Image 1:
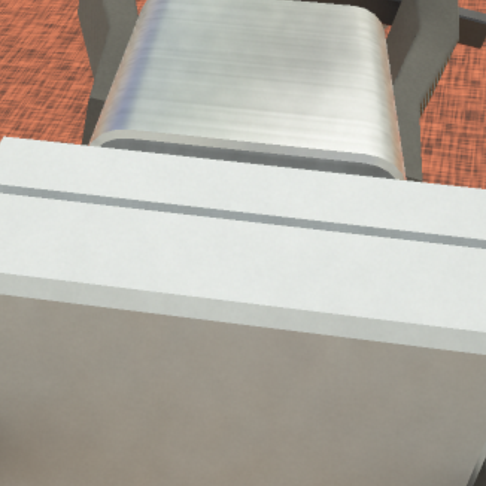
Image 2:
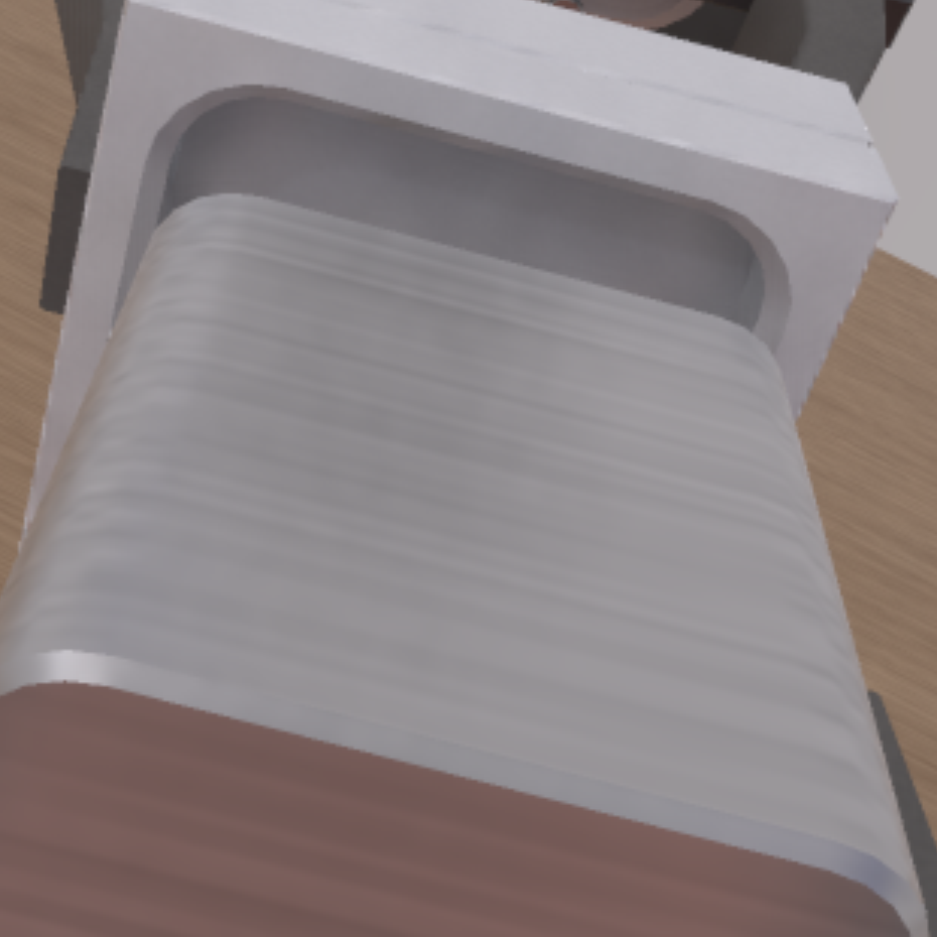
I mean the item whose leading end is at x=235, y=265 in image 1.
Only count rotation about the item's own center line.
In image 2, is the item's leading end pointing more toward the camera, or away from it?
Away

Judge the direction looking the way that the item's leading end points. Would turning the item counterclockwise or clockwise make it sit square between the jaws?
Counterclockwise

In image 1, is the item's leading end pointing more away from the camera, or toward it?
Toward

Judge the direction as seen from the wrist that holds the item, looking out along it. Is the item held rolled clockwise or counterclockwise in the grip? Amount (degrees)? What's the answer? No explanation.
Clockwise, 10 degrees
